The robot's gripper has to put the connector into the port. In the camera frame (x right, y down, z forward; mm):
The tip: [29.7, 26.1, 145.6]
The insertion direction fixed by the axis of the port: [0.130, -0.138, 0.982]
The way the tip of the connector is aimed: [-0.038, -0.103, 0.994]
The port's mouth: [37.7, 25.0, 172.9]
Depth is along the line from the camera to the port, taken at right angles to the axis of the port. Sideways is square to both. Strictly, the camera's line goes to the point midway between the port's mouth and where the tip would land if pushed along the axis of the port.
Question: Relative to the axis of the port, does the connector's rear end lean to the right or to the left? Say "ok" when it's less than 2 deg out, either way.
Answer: Right
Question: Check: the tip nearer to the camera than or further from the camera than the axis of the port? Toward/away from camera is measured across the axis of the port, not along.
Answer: Nearer
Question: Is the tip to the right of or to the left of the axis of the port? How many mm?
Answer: 3.5 mm left
